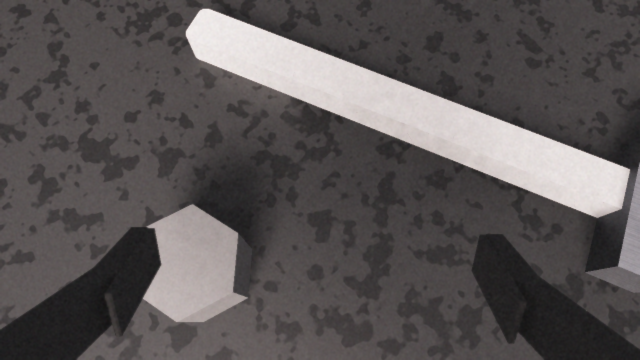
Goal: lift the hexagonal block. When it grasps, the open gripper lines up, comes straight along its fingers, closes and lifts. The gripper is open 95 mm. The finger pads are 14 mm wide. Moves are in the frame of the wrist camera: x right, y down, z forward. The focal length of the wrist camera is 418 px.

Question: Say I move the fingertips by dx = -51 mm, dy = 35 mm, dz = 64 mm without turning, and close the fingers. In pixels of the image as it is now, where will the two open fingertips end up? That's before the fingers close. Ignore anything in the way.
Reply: (100, 302) and (310, 306)

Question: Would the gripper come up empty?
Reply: Yes
